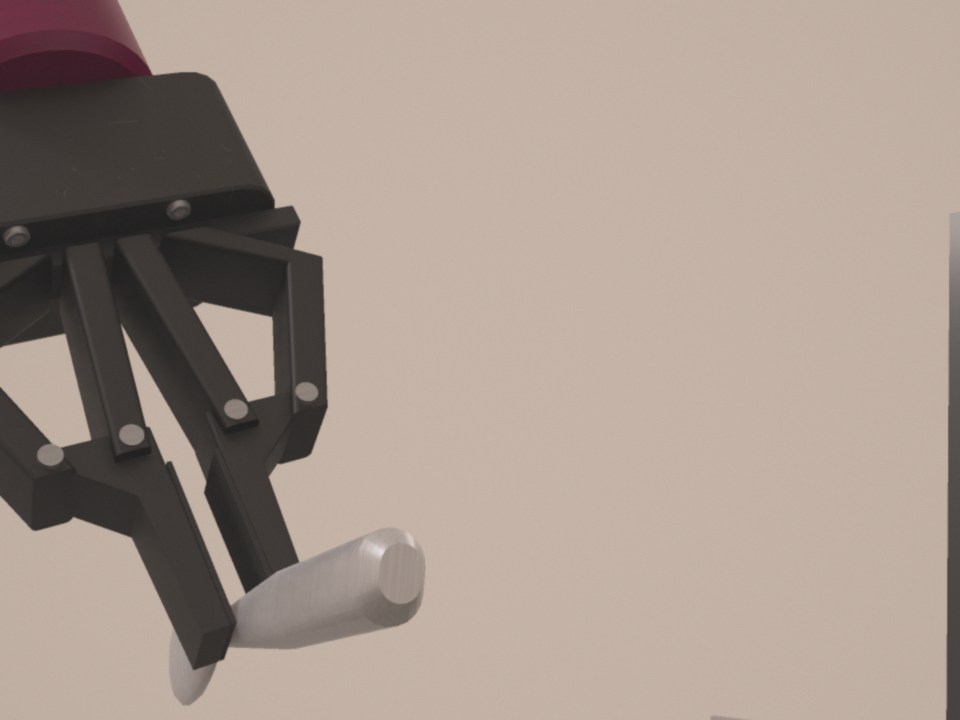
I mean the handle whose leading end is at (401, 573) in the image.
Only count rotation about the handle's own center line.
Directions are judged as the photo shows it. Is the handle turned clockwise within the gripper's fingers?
yes

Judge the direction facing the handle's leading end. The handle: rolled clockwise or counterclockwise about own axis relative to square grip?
clockwise

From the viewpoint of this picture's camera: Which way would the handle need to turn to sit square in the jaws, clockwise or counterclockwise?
counterclockwise

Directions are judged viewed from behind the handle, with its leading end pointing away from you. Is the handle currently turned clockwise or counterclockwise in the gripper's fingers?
counterclockwise
